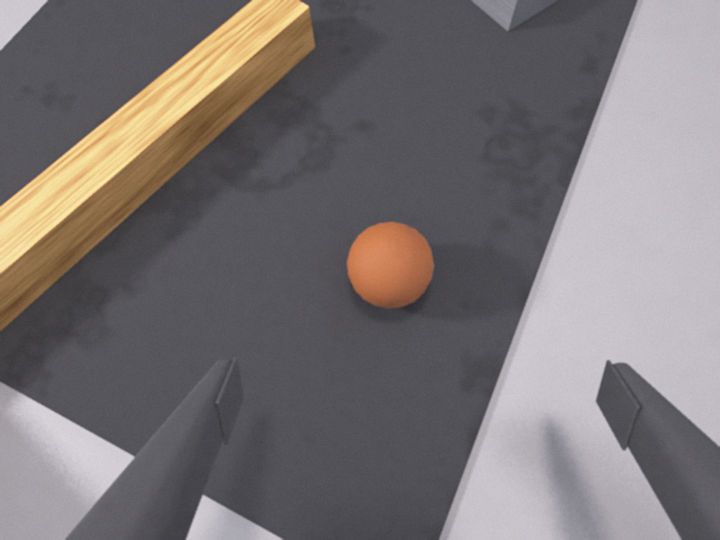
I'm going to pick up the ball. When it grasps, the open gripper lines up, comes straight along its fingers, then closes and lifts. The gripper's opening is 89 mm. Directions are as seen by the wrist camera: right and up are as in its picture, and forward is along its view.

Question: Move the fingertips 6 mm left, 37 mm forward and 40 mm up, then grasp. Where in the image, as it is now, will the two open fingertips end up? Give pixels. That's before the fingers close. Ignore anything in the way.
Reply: (248, 230) and (524, 229)

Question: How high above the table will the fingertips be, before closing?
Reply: 31 mm

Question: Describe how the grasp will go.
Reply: It slips out of the fingers as they lift.
